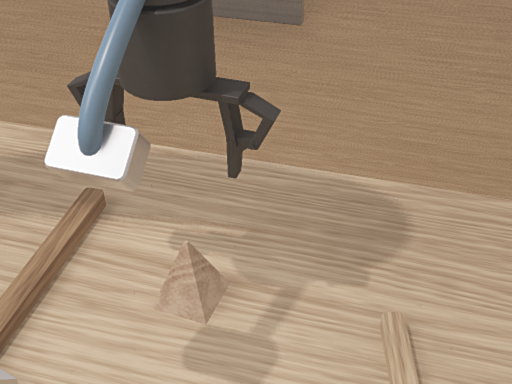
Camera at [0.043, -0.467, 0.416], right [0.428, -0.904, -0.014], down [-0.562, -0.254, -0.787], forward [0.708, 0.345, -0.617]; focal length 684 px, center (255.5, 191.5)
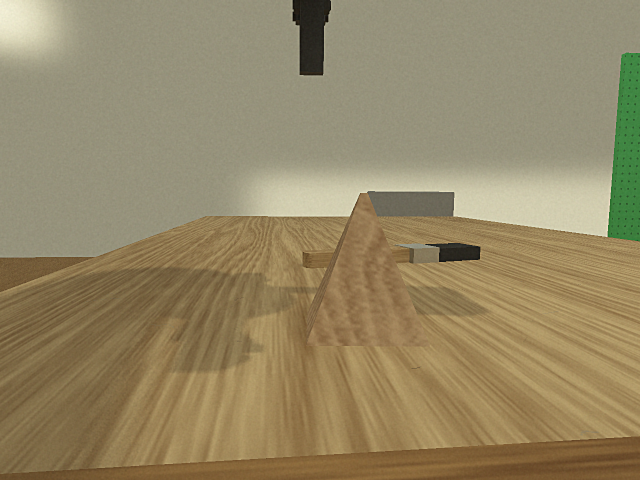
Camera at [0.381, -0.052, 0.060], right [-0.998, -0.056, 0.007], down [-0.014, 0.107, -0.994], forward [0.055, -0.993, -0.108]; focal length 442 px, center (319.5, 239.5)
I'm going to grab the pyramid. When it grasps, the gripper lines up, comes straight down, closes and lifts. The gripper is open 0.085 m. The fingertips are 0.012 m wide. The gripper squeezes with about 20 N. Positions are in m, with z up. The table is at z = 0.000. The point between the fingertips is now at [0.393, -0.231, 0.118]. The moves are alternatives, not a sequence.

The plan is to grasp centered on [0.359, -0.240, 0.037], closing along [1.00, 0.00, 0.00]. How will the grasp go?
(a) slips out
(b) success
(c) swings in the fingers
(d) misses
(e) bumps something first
b

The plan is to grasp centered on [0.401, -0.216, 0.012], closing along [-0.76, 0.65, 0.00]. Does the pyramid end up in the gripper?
No

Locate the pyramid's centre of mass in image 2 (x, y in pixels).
[362, 292]

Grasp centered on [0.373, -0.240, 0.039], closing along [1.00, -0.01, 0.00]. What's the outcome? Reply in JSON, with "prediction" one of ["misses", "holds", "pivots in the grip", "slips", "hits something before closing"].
{"prediction": "holds"}

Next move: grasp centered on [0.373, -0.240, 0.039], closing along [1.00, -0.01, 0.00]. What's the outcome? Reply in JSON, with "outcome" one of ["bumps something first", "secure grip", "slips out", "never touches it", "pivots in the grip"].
{"outcome": "secure grip"}

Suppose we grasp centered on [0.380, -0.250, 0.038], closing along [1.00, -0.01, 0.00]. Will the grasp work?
Yes

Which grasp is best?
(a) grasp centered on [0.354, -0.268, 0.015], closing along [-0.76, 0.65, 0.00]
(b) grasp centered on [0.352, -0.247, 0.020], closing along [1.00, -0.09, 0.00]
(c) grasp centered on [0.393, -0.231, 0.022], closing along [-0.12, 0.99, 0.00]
(b)

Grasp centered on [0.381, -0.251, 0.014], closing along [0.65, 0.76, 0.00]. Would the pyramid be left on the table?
Yes.
